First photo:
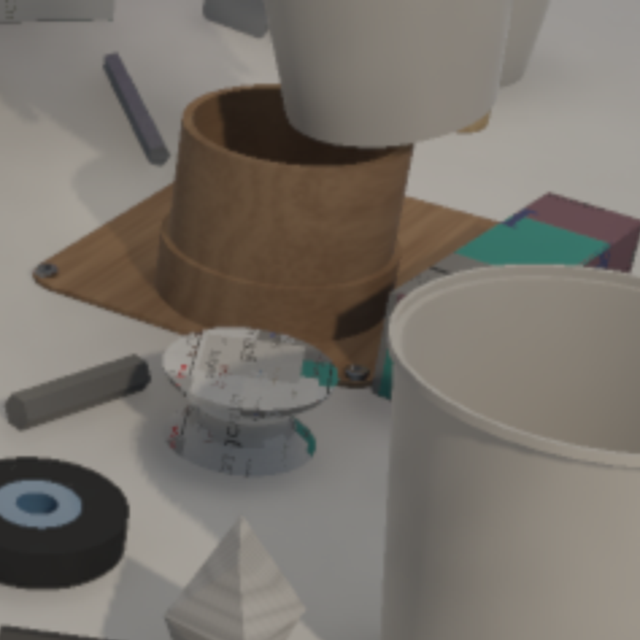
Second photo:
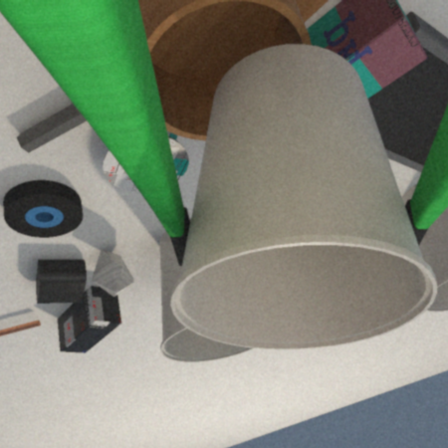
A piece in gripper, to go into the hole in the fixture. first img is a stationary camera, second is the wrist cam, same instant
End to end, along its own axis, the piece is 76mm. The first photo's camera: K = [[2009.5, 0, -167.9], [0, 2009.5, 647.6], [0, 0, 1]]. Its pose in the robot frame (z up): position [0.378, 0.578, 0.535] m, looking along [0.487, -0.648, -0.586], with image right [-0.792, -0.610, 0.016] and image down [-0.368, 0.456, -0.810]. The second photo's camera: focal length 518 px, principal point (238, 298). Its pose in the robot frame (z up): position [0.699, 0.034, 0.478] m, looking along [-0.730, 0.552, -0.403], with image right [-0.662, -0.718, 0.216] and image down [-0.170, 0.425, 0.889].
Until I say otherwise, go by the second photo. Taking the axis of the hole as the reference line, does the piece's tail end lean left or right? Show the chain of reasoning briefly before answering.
Leading end at (287, 108)
50 mm back along its center line: (295, 230)
If it were straight, that would be at (328, 227)
The difference has a component of 32.4 px left
At about 3.27 px/mm, that's 32.4 / 3.27 = 9.9 mm
Its tail end leans asin(9.9 / 50) = 11° that way, so its leading end points right
Answer: left
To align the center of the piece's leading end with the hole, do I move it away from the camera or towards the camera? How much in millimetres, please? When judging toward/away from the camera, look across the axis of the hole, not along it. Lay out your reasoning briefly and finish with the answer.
The second photo: leading end at (287, 108), hole at (225, 77)
The first photo: leading end at (390, 100), hole at (297, 125)
Let g be the gap along the axis, d the offset away from the second photo's camera, and s the offset to the right in the second photo
s ≈ 17.0 mm
In the second photo it looks 15.6 mm out along the axis: 0.69 g + 0.72 d - 0.05 s = 15.6
In the first photo it looks 8.3 mm out along the axis: 0.94 g - 0.27 d + 0.22 s = 8.3
Solving: g = 8.9 mm, d = 14.3 mm
Answer: towards, 14.3 mm
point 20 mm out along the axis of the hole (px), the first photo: (309, 49)
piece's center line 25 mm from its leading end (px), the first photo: (388, 6)
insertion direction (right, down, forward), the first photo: [-0.02, 0.81, 0.59]
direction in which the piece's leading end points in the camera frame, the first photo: [0.19, 0.78, 0.60]
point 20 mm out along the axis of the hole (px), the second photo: (238, 122)
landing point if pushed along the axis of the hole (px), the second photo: (281, 89)
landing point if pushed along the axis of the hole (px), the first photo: (384, 134)
